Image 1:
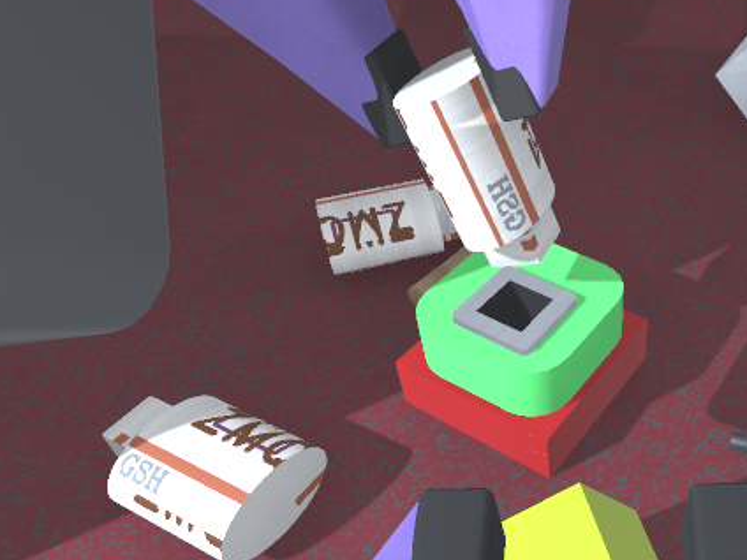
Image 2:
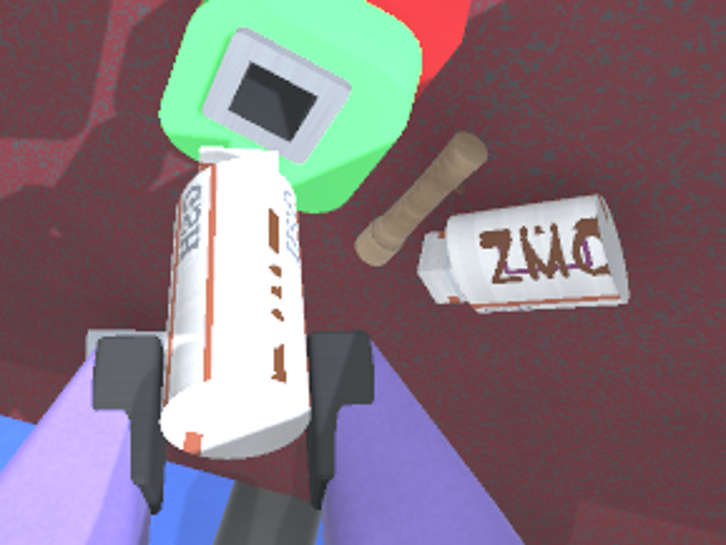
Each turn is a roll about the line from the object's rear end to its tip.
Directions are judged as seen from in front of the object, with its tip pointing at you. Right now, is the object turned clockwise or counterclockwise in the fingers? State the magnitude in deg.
7° counterclockwise
